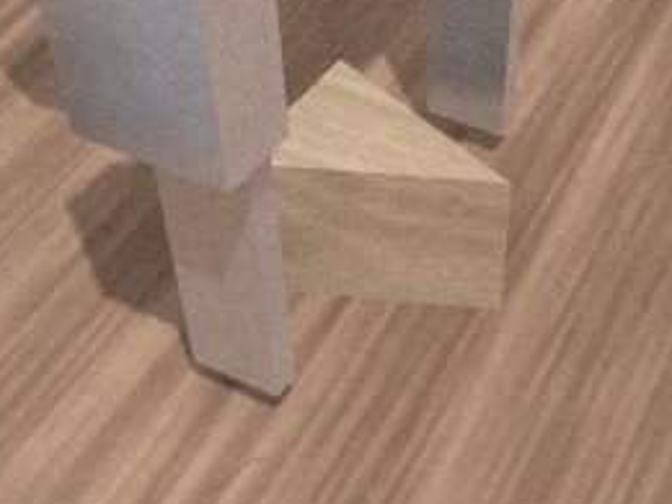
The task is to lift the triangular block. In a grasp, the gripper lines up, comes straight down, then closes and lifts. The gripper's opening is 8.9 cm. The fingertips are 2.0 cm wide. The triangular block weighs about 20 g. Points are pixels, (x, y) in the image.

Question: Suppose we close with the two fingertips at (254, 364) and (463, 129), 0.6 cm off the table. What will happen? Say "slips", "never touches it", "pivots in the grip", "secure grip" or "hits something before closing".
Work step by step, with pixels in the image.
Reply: Way in: clear.
The fingers overlap it by 2.7 cm from their tips.
Width at the pads: 3.3 cm
Once gripped, the pads press on it about 20° from head-on.
Weight: about 20 g
Center of mass: (362, 199), 0.0 cm horizontally from the middle of where it's gripped
The pads can hold that.
Answer: secure grip
